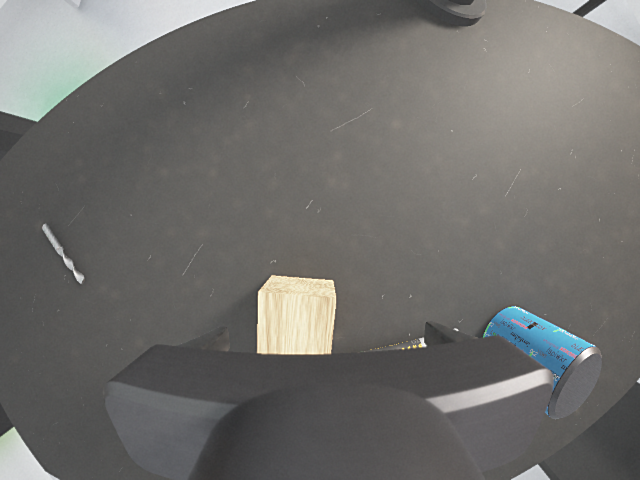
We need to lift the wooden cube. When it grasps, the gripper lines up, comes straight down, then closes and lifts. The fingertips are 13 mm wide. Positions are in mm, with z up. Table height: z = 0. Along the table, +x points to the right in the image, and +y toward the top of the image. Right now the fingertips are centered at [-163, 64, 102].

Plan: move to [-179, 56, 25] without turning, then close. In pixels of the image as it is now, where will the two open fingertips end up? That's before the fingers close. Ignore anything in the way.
[240, 305] and [370, 303]

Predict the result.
It's held firmly, and lifts cleanly.
